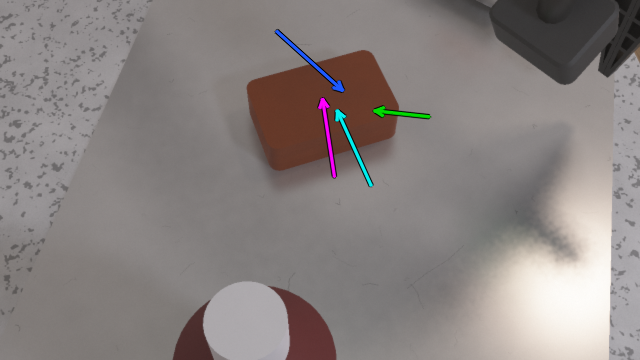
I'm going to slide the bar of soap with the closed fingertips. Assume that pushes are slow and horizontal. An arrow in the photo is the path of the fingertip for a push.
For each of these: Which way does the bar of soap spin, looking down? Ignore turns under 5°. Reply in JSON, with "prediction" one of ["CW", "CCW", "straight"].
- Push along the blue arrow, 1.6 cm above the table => {"prediction": "CW"}
